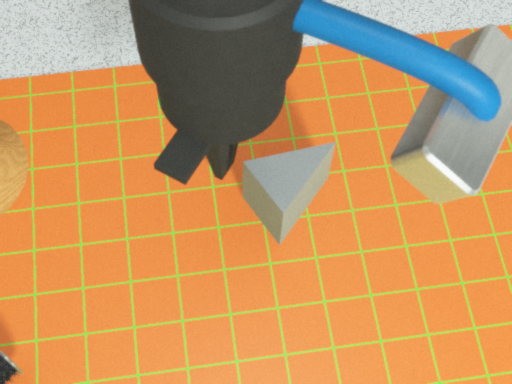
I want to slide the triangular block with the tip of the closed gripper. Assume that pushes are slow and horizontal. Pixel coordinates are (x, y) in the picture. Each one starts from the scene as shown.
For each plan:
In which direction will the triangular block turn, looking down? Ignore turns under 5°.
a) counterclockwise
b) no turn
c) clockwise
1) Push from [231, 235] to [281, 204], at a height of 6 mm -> b
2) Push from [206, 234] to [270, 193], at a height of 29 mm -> b
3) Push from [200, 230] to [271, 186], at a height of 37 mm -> b
